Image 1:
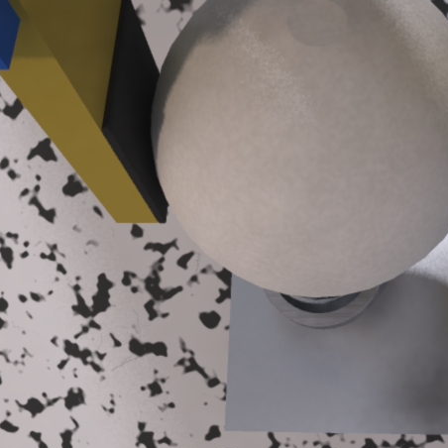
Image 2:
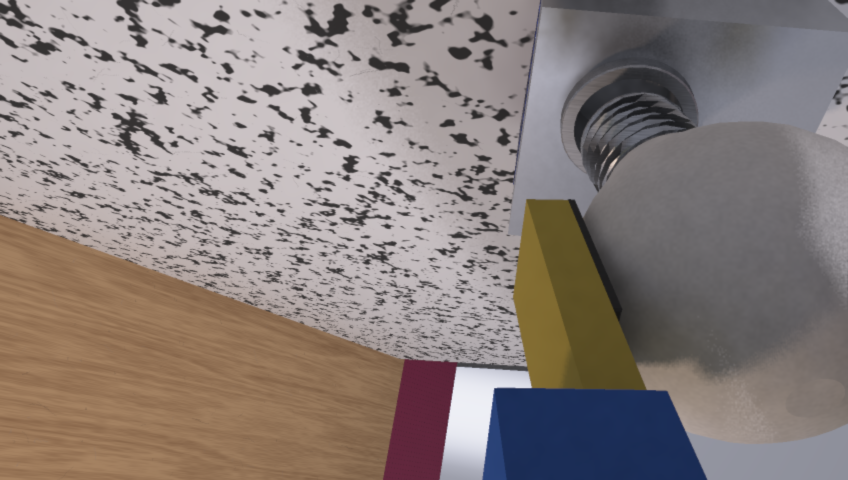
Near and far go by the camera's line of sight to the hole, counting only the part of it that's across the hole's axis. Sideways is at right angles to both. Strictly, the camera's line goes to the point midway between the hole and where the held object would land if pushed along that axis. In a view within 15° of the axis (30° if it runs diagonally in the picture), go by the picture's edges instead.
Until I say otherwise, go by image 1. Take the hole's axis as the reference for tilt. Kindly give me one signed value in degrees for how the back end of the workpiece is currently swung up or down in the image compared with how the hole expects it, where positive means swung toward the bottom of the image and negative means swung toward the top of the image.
-5.3°

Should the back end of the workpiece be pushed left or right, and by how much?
Left, 10.5°

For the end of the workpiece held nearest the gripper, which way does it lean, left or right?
right

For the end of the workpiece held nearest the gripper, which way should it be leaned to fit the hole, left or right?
left
